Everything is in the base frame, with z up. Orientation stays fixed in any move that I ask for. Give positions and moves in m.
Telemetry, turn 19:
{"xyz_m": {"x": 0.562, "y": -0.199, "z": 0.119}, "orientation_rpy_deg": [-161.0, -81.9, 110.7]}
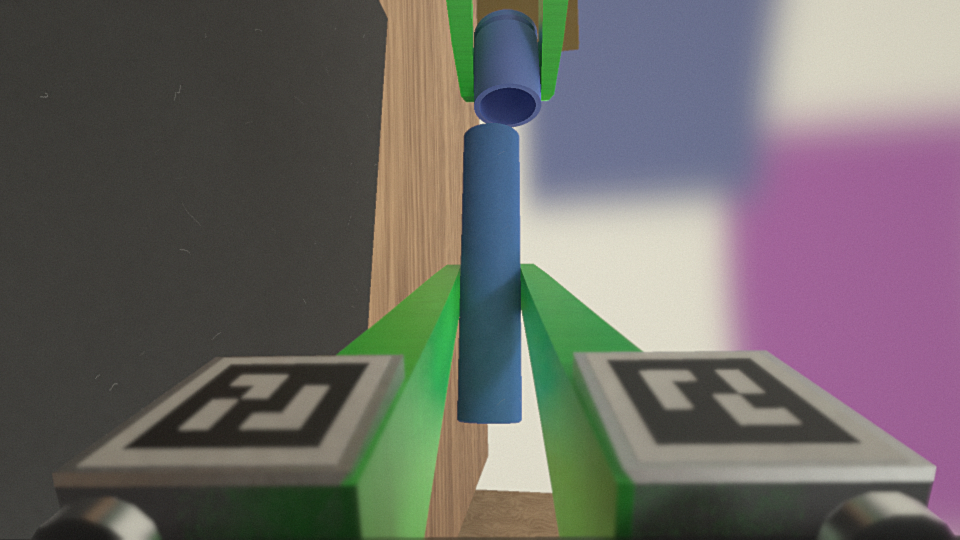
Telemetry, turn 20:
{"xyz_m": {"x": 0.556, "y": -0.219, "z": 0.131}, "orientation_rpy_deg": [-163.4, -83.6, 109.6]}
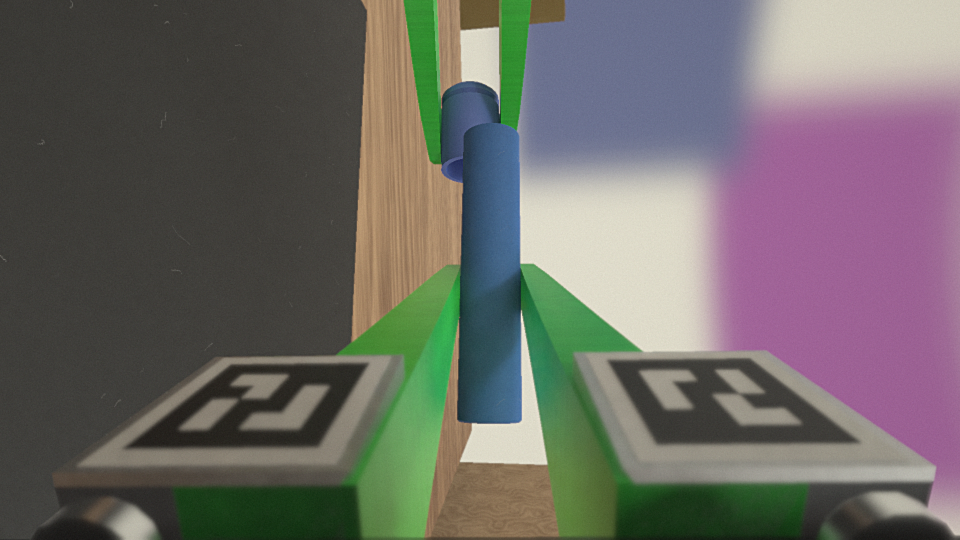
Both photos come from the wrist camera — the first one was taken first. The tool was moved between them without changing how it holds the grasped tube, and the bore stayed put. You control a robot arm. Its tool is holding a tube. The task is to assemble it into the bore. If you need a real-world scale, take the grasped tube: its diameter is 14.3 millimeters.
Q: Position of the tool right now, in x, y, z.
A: {"x": 0.556, "y": -0.219, "z": 0.131}

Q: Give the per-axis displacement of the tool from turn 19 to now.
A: {"x": -0.006, "y": -0.020, "z": 0.012}

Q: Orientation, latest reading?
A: [-163.4, -83.6, 109.6]
